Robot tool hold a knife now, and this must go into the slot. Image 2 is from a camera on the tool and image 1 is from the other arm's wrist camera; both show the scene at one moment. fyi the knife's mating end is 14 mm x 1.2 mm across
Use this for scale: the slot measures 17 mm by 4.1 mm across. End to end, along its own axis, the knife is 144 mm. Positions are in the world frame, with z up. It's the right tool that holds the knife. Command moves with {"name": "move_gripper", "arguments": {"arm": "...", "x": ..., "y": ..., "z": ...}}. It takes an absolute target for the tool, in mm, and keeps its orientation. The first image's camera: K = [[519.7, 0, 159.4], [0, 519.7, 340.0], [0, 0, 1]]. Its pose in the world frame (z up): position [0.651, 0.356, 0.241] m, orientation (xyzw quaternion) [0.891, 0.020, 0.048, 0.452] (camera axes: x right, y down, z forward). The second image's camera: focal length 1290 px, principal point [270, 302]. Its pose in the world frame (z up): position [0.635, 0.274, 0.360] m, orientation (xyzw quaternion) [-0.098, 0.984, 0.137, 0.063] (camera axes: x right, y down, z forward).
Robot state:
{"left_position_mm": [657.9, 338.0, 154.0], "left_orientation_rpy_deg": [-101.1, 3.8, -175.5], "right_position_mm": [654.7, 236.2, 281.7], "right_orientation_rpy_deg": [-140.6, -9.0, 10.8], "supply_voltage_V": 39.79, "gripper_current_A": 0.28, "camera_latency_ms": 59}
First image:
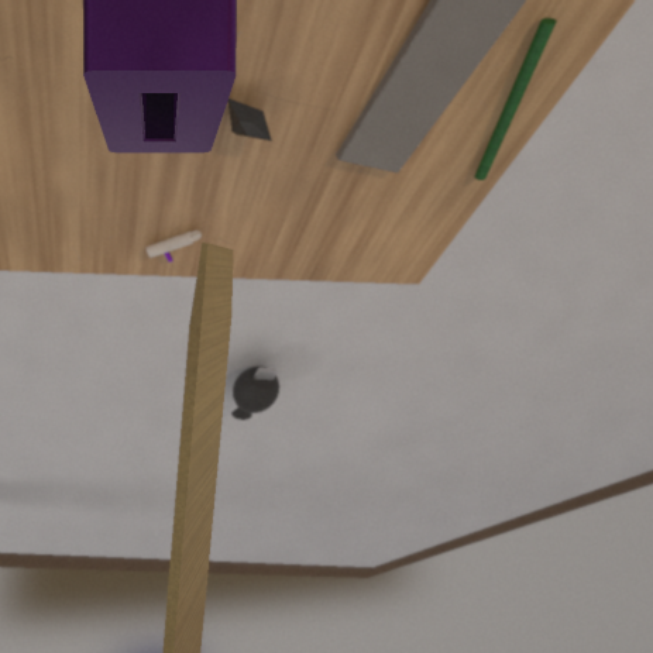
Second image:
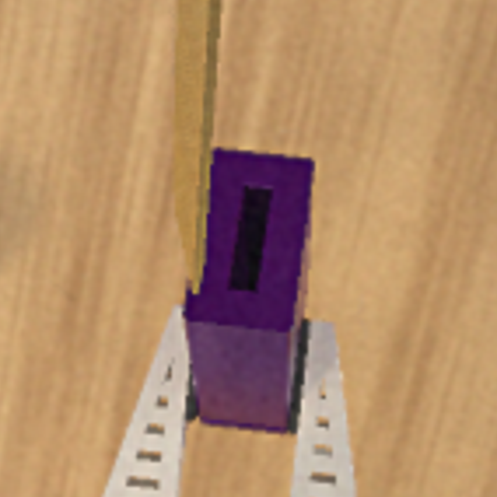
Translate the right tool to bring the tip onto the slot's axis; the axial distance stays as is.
{"name": "move_gripper", "arguments": {"arm": "right", "x": 649.6, "y": 226.3, "z": 273.3}}
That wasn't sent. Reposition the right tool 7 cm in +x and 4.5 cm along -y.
{"name": "move_gripper", "arguments": {"arm": "right", "x": 724.7, "y": 191.2, "z": 281.7}}
